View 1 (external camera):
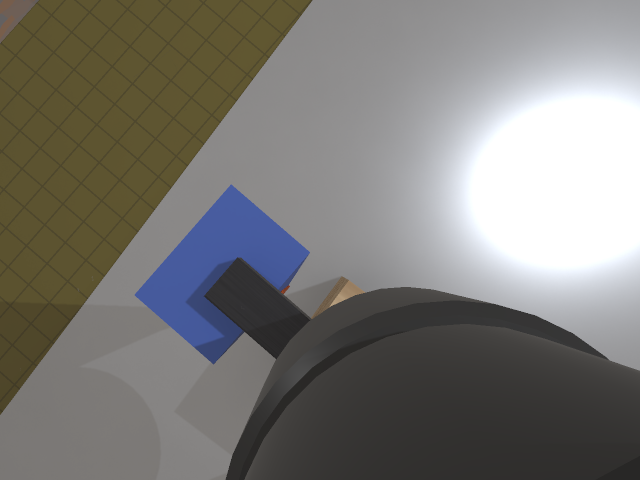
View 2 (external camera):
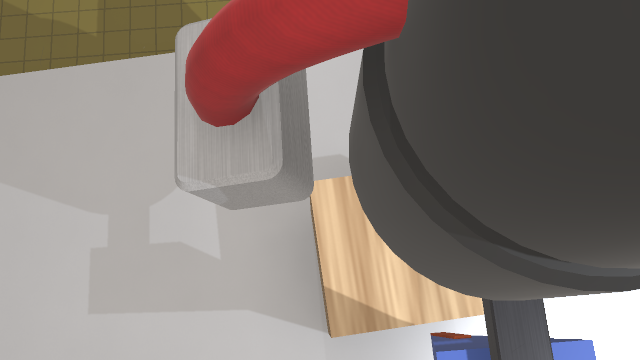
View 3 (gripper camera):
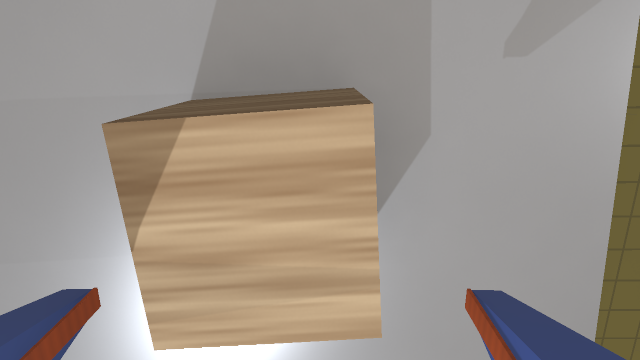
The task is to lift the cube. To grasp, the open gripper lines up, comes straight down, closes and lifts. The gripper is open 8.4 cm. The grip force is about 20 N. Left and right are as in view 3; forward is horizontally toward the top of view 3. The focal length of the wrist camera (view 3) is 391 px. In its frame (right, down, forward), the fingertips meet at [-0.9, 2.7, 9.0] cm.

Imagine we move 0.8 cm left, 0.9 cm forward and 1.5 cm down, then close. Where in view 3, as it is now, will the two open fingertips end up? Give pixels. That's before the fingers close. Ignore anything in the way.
[94, 235] and [418, 235]

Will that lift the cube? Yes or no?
Yes
